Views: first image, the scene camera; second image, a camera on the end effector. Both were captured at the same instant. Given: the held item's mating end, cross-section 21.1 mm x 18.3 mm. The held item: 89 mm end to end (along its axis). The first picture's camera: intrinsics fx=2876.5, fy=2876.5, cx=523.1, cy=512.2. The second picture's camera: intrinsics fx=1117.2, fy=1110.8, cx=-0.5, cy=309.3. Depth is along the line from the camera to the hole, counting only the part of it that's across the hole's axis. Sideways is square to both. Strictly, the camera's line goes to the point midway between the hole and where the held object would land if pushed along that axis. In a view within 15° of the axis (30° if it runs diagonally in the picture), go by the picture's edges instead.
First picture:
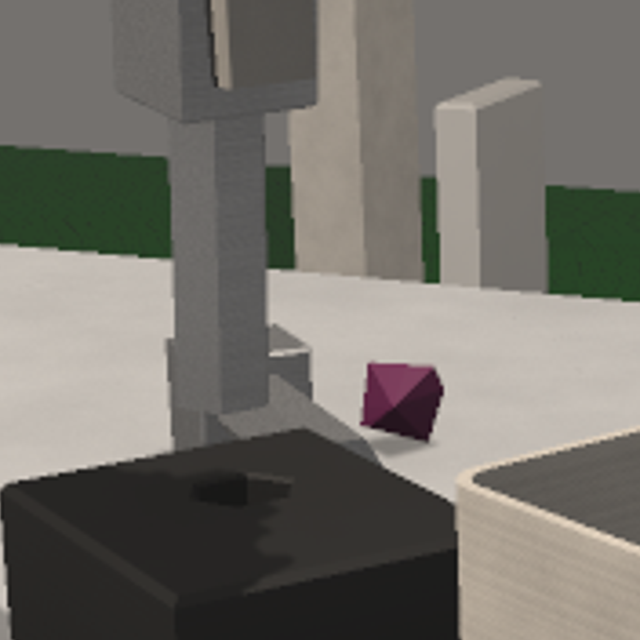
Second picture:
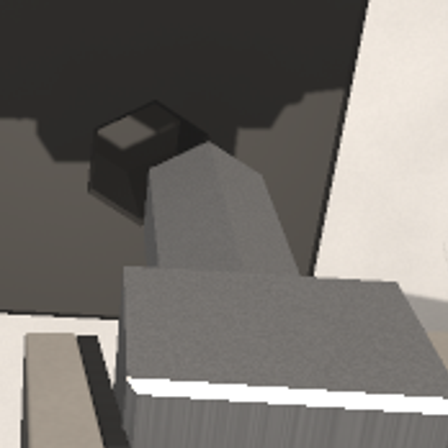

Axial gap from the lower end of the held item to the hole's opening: 17.7 mm
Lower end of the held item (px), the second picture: (201, 202)
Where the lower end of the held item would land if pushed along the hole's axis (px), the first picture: (228, 480)
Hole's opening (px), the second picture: (148, 164)
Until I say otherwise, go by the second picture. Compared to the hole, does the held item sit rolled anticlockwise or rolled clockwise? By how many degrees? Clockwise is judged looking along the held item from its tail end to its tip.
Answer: 2° anticlockwise
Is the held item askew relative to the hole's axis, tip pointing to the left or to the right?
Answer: Right
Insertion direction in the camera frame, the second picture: [0.01, -0.44, 0.90]
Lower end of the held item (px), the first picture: (223, 397)
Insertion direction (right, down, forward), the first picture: [0.02, 0.95, 0.31]
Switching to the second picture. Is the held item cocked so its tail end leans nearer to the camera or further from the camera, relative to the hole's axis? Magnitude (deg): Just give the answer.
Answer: 2° nearer
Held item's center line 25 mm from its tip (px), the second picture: (214, 261)
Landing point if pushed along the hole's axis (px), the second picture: (186, 167)
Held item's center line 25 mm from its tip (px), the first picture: (220, 280)
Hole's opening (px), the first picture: (242, 489)
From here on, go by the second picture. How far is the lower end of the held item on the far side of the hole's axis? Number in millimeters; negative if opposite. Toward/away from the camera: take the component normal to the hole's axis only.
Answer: 3.4
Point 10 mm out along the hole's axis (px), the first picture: (239, 442)
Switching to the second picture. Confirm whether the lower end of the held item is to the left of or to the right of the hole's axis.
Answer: Right
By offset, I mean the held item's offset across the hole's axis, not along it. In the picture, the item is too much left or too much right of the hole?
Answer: Too much right
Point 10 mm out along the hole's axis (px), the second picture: (154, 183)
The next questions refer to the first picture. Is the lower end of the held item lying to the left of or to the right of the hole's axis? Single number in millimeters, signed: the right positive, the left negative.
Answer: -2.7
